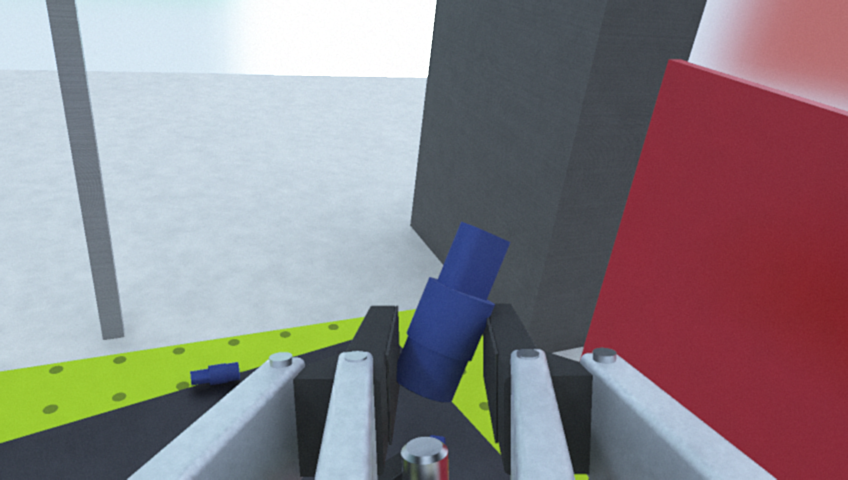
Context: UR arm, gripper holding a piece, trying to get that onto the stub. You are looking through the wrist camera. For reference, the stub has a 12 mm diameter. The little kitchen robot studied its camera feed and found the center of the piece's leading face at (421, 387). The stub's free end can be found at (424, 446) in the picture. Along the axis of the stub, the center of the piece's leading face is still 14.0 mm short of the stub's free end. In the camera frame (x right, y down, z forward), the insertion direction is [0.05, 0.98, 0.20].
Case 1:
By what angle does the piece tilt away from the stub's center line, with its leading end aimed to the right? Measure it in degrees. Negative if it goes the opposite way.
-25

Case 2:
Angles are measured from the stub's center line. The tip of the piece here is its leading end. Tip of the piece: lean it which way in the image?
Right

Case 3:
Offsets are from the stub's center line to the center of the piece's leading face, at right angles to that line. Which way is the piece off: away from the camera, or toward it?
away

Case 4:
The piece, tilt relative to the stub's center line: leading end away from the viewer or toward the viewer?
toward

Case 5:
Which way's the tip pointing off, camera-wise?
Toward the camera.

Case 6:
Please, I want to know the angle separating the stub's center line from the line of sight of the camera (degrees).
59

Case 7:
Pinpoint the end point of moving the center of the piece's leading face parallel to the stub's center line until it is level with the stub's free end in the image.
(424, 437)

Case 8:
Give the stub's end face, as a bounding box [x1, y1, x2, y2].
[406, 436, 442, 456]

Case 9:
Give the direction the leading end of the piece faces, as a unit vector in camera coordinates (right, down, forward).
[-0.38, 0.92, 0.02]

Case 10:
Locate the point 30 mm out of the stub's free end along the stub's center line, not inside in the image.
(418, 335)
